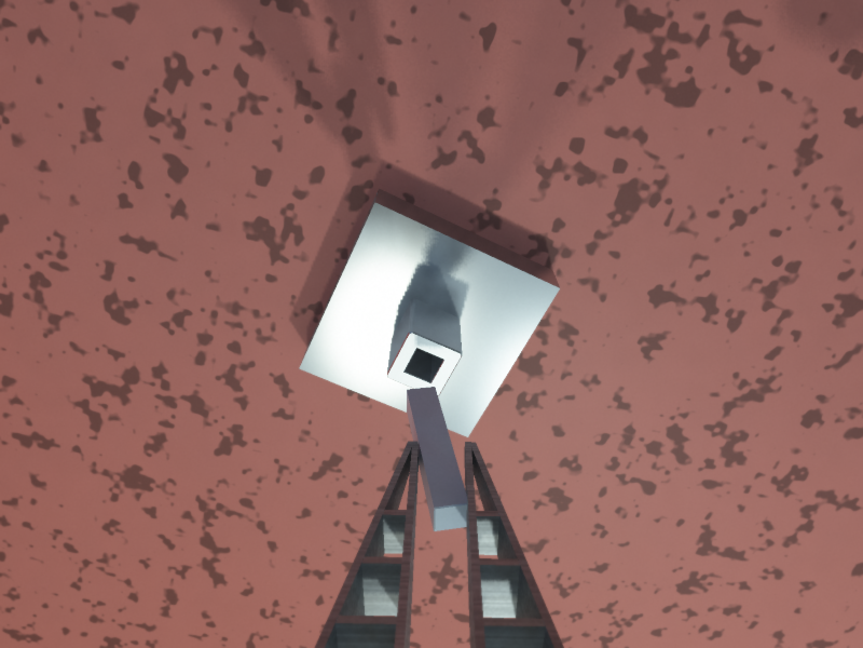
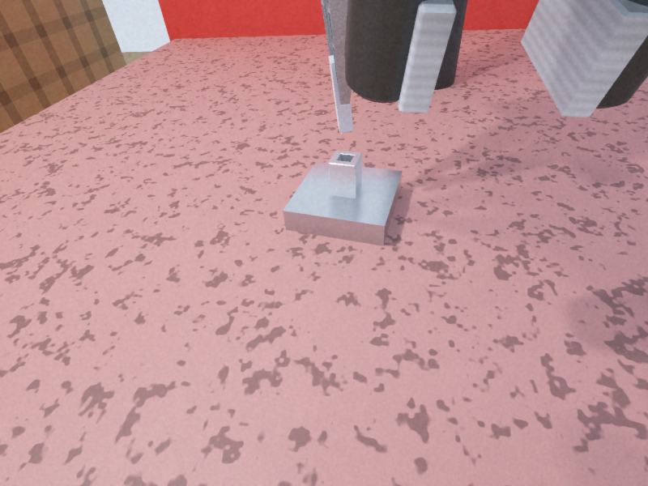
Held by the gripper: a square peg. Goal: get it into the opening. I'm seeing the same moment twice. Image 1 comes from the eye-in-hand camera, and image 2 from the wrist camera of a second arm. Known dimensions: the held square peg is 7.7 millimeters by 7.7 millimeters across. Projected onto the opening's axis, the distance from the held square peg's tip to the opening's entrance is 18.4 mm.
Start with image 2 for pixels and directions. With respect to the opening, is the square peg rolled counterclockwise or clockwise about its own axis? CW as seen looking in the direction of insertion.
counterclockwise
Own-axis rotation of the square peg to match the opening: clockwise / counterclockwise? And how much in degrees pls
clockwise, 26 degrees
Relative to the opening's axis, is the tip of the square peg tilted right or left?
right
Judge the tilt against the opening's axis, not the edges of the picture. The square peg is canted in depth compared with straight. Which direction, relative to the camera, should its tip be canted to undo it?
Toward the camera
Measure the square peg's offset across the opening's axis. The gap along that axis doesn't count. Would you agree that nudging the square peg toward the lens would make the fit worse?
No
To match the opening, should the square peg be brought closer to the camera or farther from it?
Closer
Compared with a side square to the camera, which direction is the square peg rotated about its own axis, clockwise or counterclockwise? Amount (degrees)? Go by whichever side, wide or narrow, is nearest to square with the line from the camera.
Hard to tell from this view: somewhere between 12 degrees clockwise and 23 degrees counterclockwise. I'd look again from closer, or from another side.
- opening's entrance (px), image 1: [424, 365]
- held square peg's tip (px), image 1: [420, 398]
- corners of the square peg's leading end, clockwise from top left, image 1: [406, 388], [434, 385], [434, 408], [406, 411]
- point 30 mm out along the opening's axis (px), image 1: [421, 425]
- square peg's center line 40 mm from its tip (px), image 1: [450, 514]
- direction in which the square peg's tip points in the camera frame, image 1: [-0.18, -0.54, 0.82]
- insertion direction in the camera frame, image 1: [0.01, -0.45, 0.89]
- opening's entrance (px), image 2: [345, 157]
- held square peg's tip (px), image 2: [345, 128]
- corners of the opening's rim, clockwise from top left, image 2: [340, 153], [354, 154], [350, 161], [336, 160]
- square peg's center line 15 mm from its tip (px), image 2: [342, 105]
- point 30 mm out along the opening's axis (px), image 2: [344, 108]
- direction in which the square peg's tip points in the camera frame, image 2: [0.15, 0.60, 0.78]
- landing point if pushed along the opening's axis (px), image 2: [346, 157]
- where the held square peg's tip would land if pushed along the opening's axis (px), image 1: [422, 364]
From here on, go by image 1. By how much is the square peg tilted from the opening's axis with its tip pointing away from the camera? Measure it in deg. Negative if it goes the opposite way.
-7
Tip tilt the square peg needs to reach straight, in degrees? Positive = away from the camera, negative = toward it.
+7°
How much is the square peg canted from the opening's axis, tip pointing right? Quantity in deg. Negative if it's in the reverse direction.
-11
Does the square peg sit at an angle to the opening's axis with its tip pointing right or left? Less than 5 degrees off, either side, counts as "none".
left
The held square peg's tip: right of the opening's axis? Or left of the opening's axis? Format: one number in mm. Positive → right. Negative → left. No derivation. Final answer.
-0.6
